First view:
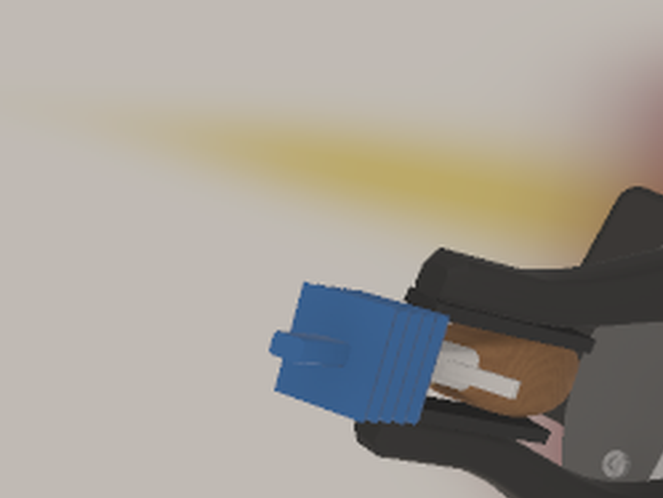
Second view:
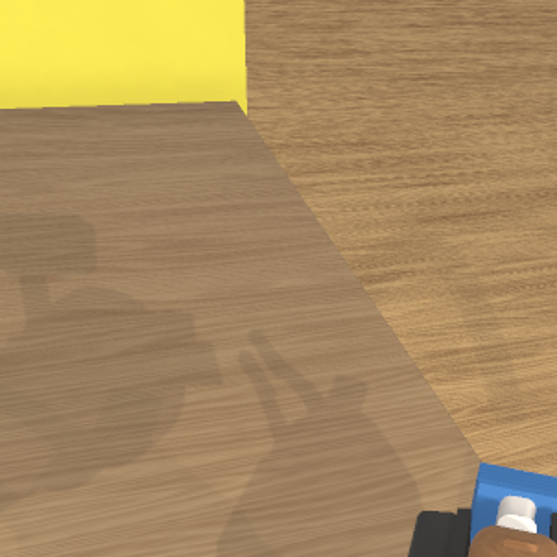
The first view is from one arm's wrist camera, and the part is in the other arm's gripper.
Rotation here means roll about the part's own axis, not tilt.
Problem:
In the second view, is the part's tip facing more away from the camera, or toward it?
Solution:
away
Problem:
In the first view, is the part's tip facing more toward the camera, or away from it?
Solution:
toward
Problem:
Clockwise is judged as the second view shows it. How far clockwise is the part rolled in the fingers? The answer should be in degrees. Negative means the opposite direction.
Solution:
8
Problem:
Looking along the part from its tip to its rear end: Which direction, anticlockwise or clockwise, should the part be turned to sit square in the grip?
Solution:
clockwise
